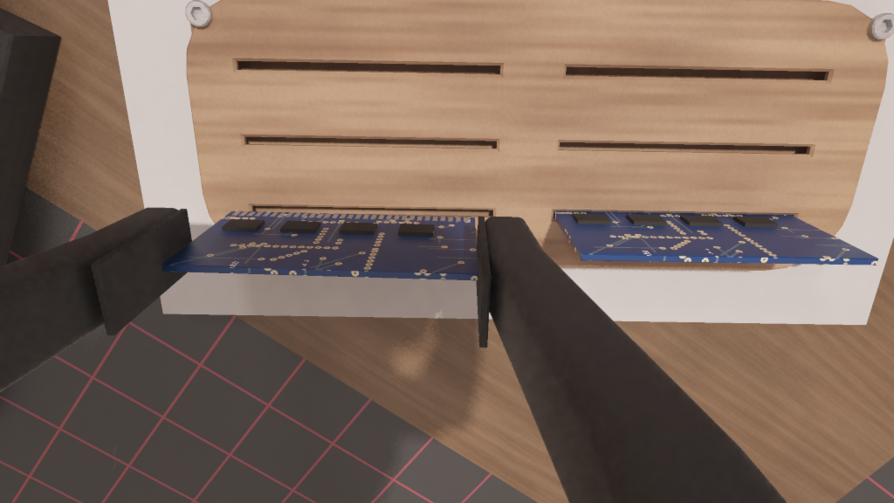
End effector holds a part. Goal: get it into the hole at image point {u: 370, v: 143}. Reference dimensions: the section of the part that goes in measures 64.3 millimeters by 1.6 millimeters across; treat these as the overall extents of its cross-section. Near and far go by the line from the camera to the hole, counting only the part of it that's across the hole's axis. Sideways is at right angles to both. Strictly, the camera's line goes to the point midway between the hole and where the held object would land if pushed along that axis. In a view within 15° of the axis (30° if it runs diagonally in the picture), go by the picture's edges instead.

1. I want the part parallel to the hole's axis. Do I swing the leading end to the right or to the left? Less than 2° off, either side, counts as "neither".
neither
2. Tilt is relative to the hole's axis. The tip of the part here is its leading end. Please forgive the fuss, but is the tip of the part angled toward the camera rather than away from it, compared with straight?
Yes
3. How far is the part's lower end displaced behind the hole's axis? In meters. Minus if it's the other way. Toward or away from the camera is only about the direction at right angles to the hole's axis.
+0.0187
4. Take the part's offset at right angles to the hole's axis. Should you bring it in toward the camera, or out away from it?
In toward the camera
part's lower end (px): (353, 216)
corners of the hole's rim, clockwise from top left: (245, 137), (494, 141), (494, 149), (246, 145)
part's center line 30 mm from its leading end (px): (326, 259)
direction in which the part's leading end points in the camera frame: [0.03, -0.36, 0.93]
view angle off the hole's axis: 12.1°
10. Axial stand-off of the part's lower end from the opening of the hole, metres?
Unclear from nearly end-on: about 0.0000 to 0.0150 m. A side view would settle it.
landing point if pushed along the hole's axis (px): (354, 214)
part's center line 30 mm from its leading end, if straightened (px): (331, 257)
